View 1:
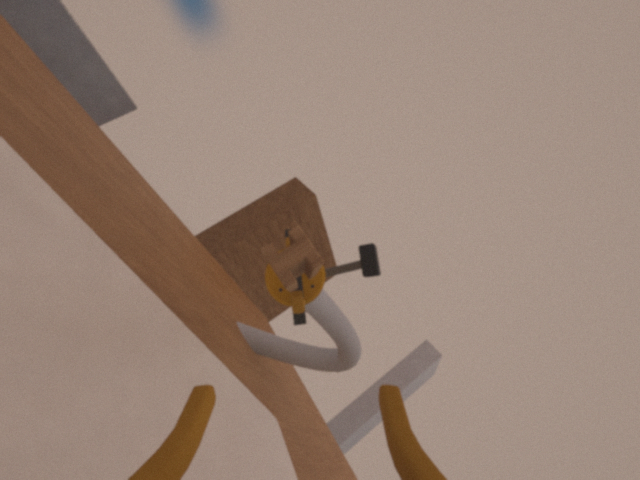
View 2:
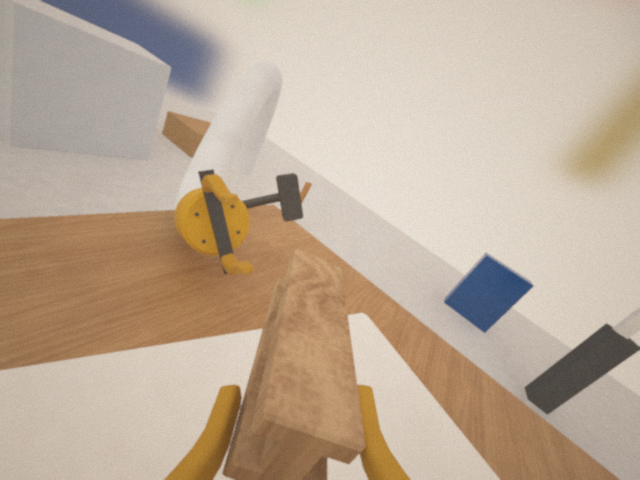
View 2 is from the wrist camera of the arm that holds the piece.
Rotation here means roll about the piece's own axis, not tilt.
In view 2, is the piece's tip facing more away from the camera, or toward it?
away
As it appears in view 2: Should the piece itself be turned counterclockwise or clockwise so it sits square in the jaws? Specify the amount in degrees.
28.1° counterclockwise
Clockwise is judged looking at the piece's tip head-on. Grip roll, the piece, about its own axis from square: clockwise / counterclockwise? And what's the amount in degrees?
28.1° counterclockwise
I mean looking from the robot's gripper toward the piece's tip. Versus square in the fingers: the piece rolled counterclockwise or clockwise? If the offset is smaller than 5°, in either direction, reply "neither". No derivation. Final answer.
clockwise
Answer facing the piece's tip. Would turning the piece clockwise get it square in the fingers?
yes
